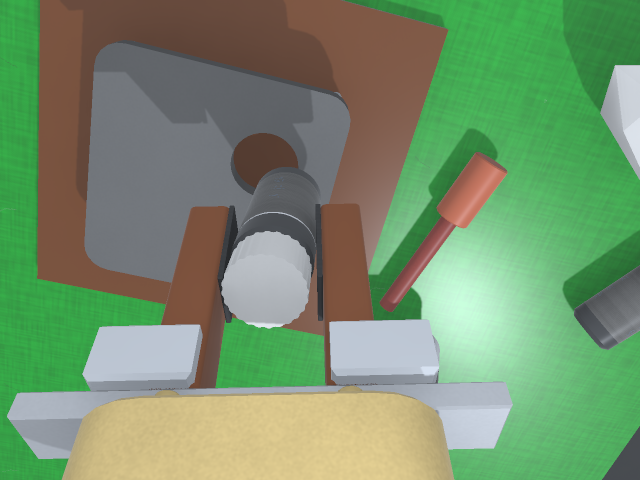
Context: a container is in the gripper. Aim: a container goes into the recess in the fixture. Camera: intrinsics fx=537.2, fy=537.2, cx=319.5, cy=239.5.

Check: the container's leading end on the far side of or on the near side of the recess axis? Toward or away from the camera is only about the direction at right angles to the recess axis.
Far side

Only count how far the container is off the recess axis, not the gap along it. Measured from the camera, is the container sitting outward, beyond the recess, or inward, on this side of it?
Outward

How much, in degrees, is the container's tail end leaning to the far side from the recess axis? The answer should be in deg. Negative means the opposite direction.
1

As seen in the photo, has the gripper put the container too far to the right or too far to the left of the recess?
It has put it too far to the right.

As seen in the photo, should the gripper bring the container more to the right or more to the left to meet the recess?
It should bring it more to the left.

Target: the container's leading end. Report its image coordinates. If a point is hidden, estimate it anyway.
(288, 195)

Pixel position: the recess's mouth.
(264, 166)

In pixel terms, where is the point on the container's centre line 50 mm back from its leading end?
(270, 271)

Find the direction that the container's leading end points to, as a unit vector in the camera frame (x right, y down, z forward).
[0.04, -0.46, 0.89]

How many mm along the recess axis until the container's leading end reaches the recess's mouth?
11.6 mm

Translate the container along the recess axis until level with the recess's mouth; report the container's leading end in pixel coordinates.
(290, 183)
